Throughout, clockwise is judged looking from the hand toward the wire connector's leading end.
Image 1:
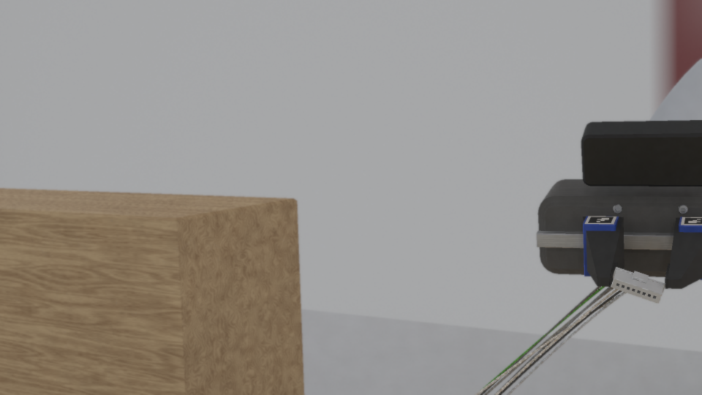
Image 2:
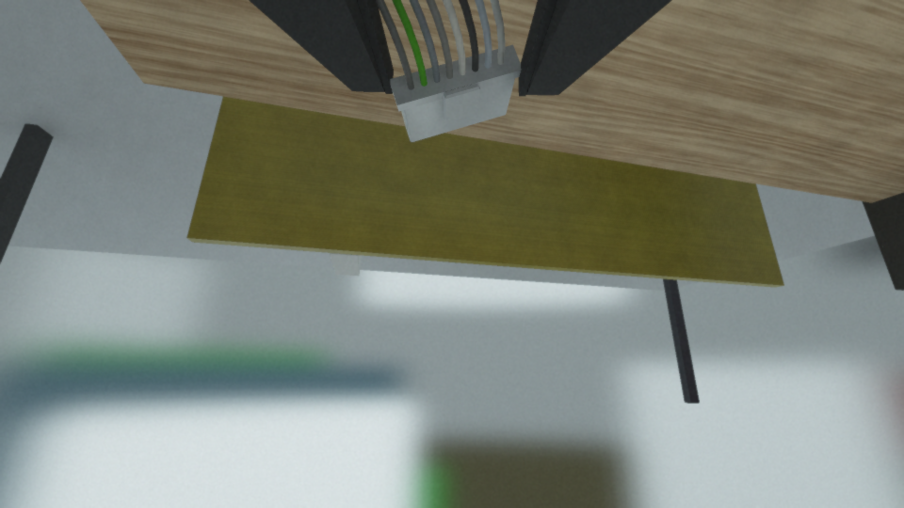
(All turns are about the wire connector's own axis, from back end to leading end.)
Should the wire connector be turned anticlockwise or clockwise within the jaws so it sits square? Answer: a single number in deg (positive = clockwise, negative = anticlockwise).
18.6
